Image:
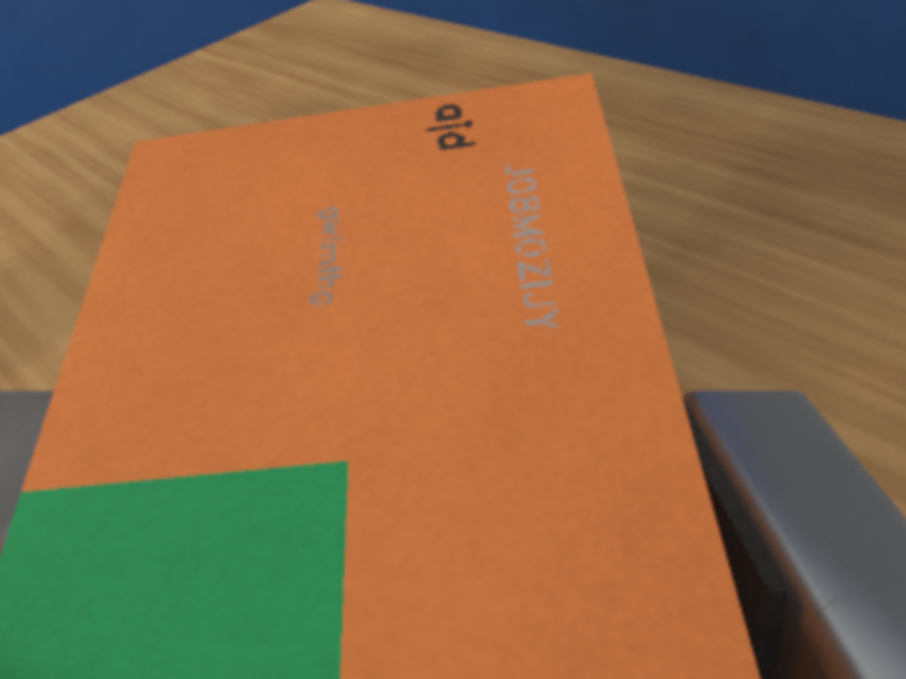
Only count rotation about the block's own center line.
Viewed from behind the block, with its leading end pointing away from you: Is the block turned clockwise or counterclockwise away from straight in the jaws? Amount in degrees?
counterclockwise, 11°

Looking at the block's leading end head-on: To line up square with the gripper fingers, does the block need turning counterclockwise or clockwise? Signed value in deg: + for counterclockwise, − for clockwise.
11

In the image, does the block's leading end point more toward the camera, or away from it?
away

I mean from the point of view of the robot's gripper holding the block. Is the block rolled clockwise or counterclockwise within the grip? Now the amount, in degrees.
counterclockwise, 11°
